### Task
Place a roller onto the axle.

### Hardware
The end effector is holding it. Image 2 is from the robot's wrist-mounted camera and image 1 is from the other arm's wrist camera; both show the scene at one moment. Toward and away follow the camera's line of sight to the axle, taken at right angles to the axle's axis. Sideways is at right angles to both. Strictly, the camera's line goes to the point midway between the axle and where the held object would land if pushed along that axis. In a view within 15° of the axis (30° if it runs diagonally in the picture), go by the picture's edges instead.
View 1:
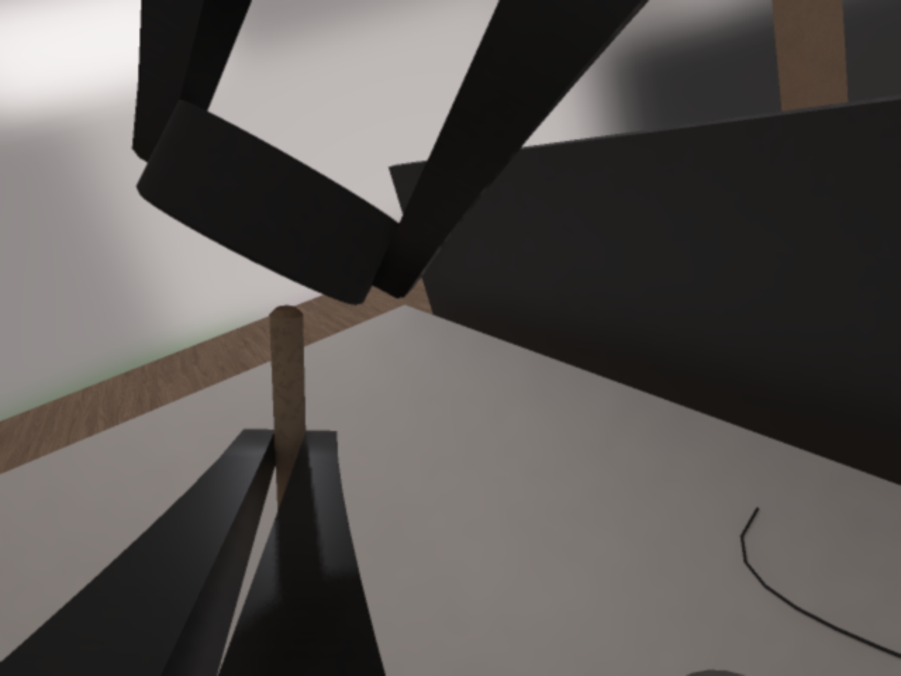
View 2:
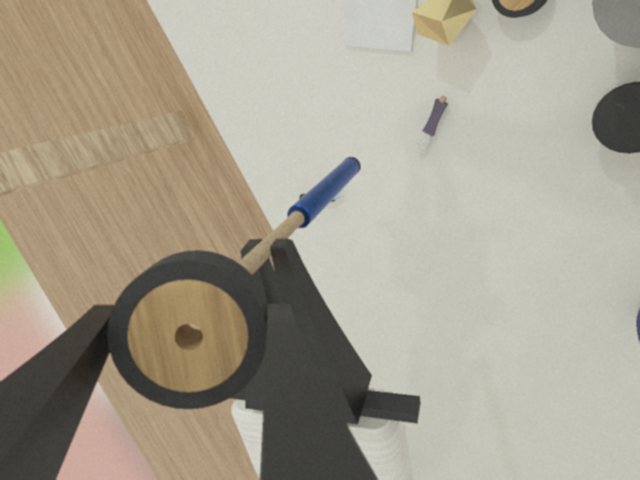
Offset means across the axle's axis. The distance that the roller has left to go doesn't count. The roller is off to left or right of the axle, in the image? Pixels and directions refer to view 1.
Left

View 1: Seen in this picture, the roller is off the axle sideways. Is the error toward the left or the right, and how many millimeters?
Toward the left, 5 mm

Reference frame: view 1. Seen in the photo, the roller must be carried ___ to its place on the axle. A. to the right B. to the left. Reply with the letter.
A

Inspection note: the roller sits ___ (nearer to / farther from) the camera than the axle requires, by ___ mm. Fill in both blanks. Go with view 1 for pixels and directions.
Nearer to, 4 mm

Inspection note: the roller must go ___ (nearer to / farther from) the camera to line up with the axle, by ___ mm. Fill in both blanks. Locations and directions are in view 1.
Farther from, 4 mm

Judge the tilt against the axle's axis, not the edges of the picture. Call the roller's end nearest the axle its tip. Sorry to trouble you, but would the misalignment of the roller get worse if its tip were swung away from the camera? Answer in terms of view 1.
No

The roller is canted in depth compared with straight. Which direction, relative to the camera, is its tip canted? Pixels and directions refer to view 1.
Toward the camera

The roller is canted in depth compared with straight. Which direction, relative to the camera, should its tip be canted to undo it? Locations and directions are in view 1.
Away from the camera

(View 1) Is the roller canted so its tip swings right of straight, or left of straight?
Left

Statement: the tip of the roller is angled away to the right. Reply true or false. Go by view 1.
false

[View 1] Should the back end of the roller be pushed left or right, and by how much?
Left, 29°
